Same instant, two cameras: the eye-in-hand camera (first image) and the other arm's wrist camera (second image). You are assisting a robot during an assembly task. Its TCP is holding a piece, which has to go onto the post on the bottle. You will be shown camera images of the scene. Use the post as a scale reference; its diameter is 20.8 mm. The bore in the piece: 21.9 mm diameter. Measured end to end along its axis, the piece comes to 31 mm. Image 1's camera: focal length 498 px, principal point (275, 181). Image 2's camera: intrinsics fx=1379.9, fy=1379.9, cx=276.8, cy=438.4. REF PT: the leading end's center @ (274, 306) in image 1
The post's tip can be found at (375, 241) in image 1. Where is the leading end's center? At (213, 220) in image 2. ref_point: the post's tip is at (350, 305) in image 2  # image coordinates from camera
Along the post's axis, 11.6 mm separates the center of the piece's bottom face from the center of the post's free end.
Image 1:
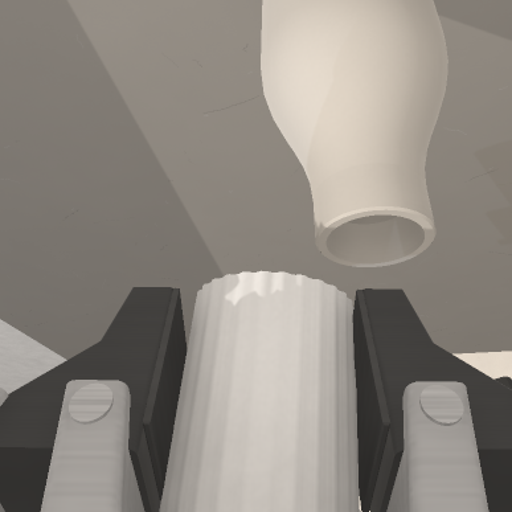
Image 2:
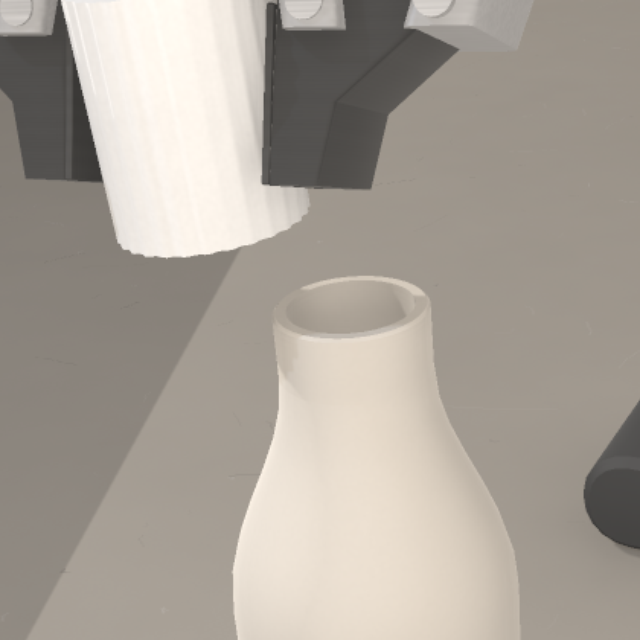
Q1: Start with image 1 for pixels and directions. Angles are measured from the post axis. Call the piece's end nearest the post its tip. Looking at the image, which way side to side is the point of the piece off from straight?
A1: Right
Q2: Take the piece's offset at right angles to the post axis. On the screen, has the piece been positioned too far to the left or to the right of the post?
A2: It has been positioned too far to the left.
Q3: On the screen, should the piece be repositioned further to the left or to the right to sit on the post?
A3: It should be repositioned further to the right.
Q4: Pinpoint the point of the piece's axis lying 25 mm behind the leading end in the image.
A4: (261, 485)
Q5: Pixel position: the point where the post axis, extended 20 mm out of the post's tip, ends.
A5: (390, 356)
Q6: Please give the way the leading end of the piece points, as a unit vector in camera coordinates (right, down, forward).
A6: [0.07, -0.80, 0.59]
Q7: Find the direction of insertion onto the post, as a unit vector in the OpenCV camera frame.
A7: [0.00, -0.80, 0.60]
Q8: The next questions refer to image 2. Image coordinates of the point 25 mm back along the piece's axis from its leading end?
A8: (174, 27)
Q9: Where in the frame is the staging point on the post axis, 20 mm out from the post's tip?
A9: (337, 157)
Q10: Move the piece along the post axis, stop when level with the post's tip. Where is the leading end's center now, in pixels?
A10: (224, 302)
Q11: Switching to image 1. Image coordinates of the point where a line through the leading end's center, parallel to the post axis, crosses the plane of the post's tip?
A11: (274, 243)
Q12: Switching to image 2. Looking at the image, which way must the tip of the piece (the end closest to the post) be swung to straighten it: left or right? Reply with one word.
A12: left
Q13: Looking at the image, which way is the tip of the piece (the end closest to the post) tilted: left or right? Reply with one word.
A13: right
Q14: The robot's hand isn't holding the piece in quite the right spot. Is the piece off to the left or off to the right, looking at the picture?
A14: It's off to the left.
